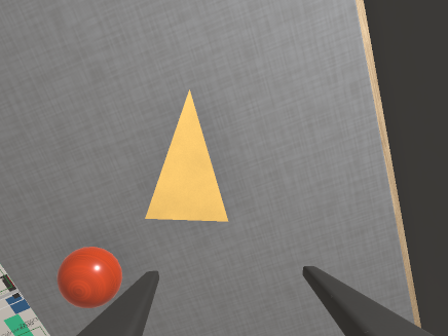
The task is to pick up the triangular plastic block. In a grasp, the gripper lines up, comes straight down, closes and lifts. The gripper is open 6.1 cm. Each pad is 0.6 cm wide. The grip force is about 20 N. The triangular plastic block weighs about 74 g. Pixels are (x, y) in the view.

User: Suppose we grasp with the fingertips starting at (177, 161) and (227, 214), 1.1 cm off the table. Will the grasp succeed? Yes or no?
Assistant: No
